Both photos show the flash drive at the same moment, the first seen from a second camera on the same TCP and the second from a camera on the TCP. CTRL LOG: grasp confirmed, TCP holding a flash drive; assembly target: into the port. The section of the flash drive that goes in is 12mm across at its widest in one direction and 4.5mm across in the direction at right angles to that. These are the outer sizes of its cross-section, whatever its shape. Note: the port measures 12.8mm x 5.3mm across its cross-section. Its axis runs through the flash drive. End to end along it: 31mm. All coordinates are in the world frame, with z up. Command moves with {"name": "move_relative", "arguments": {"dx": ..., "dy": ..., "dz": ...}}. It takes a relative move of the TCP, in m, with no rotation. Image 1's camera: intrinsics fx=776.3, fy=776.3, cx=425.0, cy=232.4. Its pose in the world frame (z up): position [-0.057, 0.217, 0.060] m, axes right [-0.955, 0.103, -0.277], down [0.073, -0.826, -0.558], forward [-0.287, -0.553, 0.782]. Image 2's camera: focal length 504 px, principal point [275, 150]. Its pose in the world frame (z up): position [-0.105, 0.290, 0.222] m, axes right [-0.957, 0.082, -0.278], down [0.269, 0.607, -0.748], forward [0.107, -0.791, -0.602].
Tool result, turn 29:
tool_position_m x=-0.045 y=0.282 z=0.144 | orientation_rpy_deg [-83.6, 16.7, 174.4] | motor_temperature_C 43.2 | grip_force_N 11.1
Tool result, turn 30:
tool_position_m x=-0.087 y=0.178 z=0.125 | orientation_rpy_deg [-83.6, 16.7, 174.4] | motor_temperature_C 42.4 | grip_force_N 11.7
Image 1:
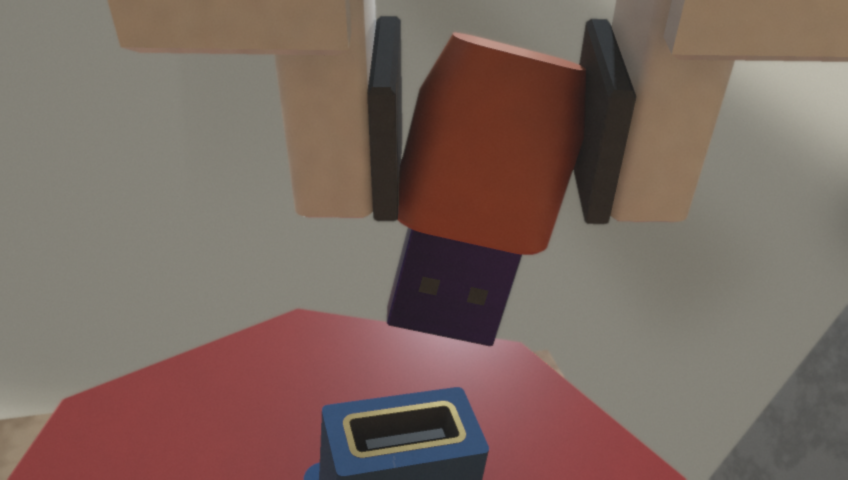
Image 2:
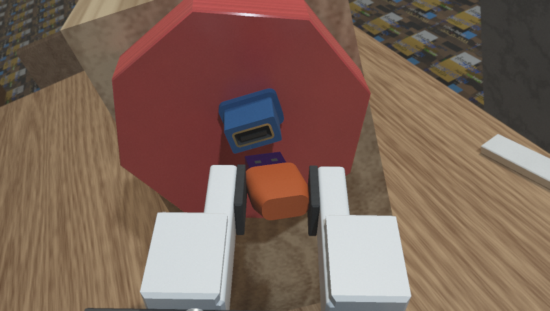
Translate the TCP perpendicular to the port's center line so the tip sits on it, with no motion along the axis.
{"name": "move_relative", "arguments": {"dx": 0.003, "dy": 0.000, "dz": 0.000}}

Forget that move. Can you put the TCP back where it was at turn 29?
{"name": "move_relative", "arguments": {"dx": 0.042, "dy": 0.104, "dz": 0.019}}
